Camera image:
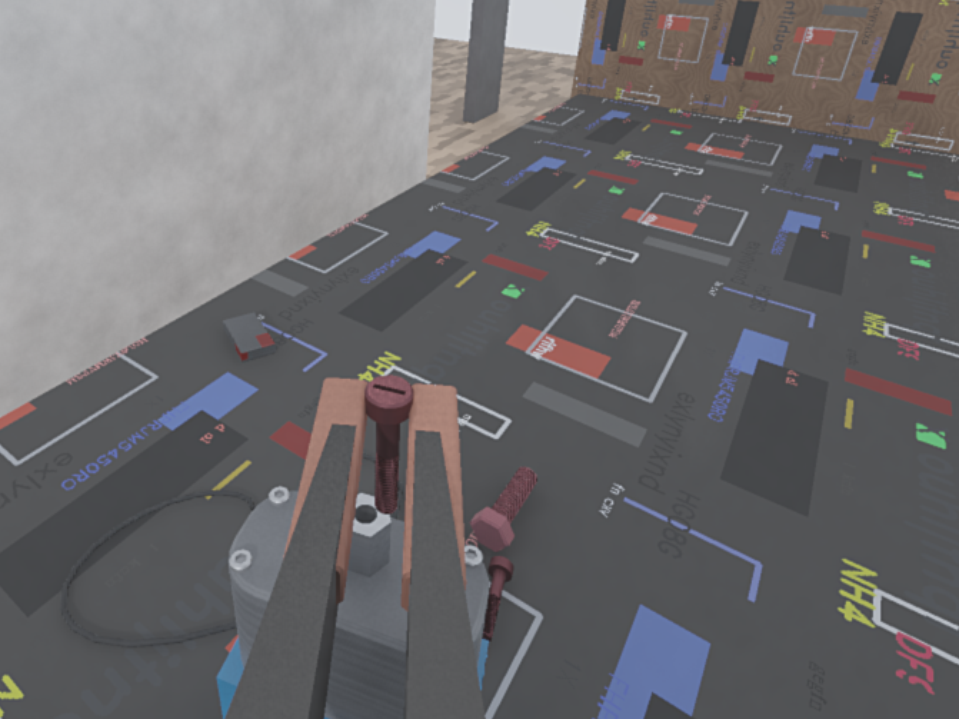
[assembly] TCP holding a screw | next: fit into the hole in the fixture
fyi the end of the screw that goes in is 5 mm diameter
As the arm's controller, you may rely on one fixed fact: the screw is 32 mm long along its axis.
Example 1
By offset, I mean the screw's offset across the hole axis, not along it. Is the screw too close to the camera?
Yes.
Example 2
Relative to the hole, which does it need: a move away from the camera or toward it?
away
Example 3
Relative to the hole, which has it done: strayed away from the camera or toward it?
toward
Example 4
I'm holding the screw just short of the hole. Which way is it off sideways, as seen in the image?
Right.
